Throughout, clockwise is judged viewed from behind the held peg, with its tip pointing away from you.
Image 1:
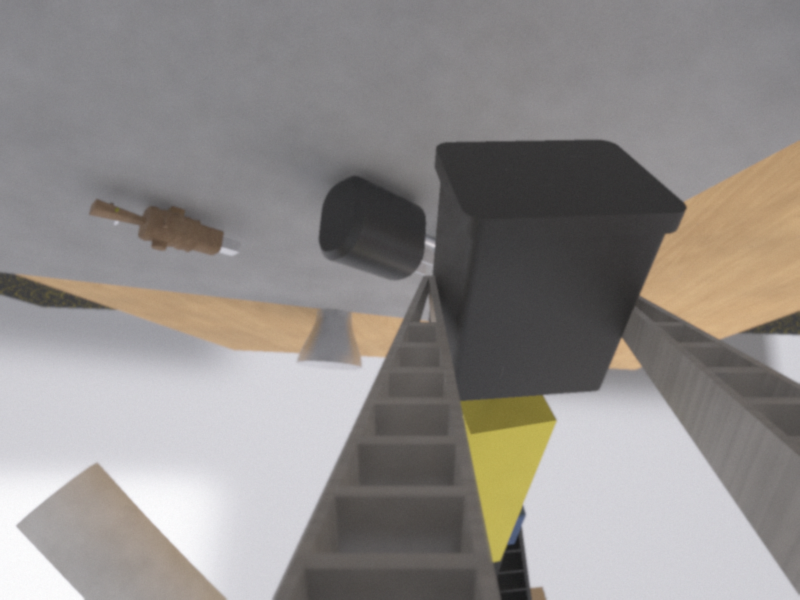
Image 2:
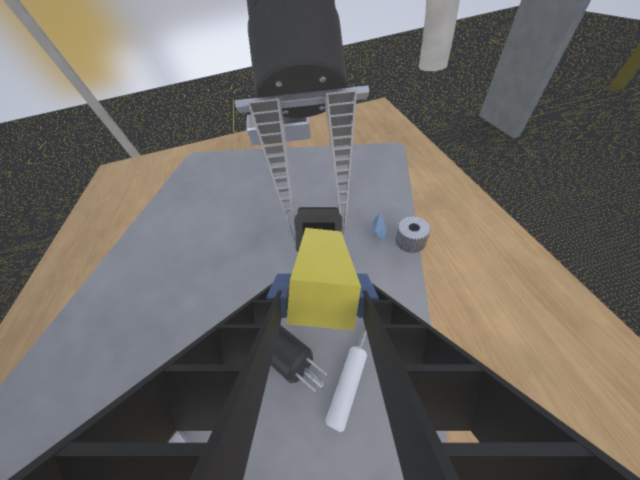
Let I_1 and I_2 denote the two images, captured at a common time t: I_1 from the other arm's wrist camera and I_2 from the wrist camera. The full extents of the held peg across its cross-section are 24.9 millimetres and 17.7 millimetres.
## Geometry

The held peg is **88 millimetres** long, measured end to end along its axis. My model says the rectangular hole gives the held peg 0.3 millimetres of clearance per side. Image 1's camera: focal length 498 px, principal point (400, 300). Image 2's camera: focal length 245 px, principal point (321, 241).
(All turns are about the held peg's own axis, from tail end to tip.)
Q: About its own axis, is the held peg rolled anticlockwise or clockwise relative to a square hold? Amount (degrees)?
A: Clockwise, 6°

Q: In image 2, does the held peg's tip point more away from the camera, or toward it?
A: Away
